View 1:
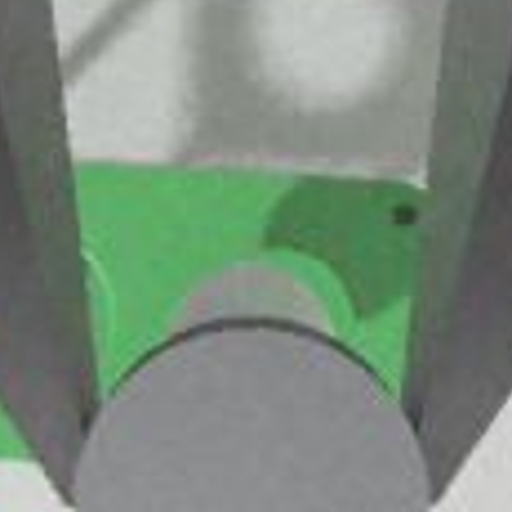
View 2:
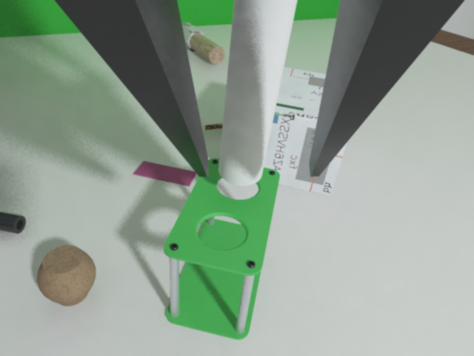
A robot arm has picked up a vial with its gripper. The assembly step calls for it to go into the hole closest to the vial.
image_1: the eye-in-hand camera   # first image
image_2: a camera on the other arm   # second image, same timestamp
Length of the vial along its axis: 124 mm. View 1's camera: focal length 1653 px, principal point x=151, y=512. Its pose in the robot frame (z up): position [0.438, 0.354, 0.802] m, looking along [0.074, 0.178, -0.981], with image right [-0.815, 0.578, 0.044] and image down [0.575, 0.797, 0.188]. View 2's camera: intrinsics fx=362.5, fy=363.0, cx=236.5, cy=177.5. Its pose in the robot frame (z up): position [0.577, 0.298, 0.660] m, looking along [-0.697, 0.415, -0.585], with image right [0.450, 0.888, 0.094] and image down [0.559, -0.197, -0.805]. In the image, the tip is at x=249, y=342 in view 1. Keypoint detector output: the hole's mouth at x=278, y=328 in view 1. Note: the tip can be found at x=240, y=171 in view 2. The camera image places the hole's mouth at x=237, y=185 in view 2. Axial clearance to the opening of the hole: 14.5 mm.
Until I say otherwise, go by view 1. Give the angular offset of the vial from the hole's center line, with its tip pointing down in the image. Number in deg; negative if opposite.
-1
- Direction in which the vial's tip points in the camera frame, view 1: [0.06, -0.21, 0.98]
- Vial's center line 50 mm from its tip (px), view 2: x=251, y=95
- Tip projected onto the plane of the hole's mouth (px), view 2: x=237, y=191
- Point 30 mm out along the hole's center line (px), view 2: x=242, y=143
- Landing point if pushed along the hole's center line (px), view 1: x=240, y=334
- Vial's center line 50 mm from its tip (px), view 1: x=249, y=386

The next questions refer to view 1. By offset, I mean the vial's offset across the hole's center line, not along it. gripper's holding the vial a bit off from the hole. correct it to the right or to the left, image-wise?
to the right

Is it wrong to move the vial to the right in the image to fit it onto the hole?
No
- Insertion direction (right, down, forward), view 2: [-0.09, 0.81, 0.59]

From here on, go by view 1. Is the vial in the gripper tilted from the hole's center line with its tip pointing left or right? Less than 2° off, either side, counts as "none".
Right

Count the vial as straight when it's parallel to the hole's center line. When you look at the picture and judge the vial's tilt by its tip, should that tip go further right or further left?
The tip should go further left.
